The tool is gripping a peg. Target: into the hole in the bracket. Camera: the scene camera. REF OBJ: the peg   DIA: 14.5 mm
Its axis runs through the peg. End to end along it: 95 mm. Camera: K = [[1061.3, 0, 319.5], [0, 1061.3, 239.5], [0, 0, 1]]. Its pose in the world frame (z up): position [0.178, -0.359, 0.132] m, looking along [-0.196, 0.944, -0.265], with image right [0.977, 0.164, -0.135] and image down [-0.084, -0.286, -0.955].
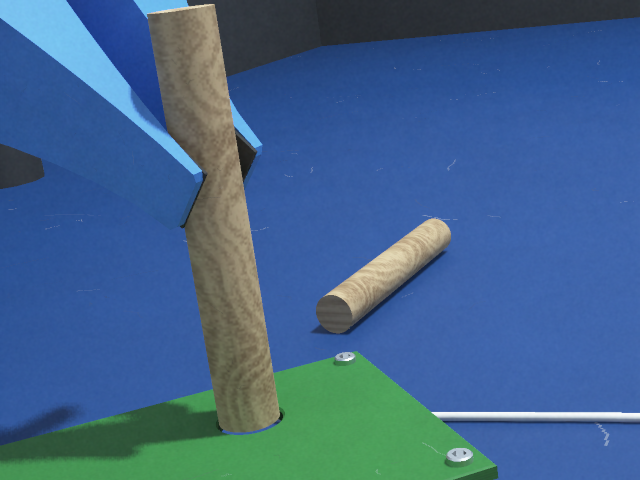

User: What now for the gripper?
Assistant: It's lined up and straight, so slide it straight in.

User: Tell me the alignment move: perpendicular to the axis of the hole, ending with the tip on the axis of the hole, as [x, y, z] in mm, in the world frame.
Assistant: [0.2, 0.1, 0.0]

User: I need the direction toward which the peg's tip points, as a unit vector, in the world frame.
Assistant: [0.00, 0.00, -1.00]

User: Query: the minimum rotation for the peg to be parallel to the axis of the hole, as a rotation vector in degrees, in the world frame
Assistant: [0, 0, 0]

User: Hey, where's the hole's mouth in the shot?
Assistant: (250, 418)

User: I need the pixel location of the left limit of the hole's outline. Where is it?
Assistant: (218, 424)

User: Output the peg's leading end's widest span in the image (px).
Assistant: 61

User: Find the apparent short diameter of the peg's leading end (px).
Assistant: 25

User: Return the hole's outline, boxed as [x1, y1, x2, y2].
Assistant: [218, 404, 282, 433]

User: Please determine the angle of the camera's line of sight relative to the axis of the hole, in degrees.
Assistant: 66

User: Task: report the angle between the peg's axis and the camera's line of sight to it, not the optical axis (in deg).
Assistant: 66

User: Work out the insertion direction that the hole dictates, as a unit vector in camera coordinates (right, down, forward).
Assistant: [0.14, 0.95, 0.27]

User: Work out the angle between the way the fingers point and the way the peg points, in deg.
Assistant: 49

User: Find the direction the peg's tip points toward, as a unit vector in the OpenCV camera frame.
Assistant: [0.14, 0.95, 0.27]

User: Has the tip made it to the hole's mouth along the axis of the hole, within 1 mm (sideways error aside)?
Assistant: Yes

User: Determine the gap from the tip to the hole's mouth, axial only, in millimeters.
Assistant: 0

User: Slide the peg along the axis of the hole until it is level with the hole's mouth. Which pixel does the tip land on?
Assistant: (249, 419)
